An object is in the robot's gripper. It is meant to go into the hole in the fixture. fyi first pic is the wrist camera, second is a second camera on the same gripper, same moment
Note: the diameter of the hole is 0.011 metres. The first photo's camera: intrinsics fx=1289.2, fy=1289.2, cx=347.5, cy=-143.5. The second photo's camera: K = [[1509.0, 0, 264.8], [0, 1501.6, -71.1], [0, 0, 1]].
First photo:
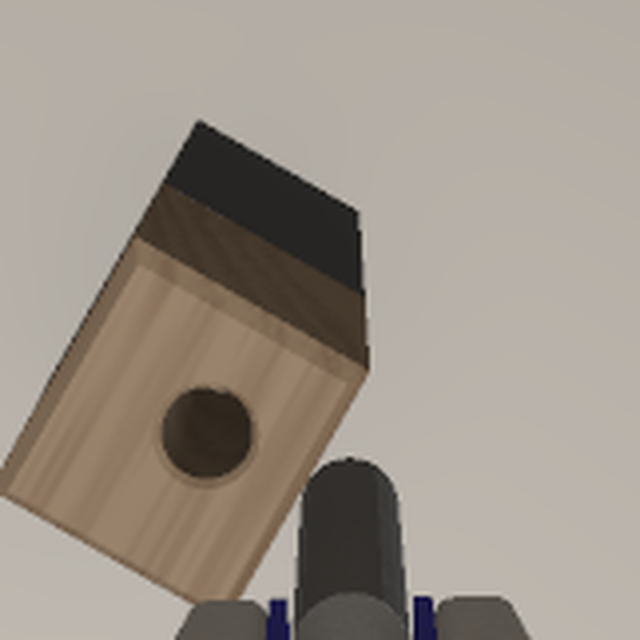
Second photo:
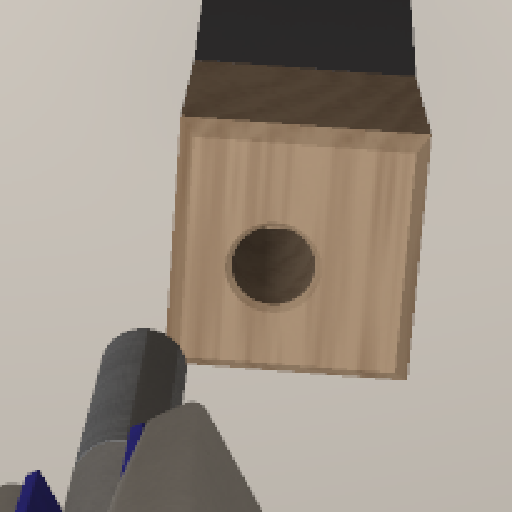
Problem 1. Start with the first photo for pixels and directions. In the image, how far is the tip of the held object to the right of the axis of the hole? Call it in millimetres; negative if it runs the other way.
17
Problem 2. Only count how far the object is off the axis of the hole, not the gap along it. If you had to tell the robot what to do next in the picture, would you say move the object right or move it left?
I'd say move it left.
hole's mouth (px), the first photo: (206, 435)
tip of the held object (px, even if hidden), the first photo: (349, 505)
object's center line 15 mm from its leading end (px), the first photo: (350, 583)
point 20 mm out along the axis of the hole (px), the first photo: (186, 521)
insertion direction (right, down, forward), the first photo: [-0.01, 0.01, 1.00]
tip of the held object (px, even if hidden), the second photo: (144, 366)
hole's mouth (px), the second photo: (273, 268)
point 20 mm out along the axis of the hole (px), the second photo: (270, 338)
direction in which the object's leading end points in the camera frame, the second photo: [0.01, -0.19, 0.98]
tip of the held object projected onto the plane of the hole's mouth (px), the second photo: (155, 312)
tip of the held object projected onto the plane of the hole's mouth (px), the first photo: (348, 443)
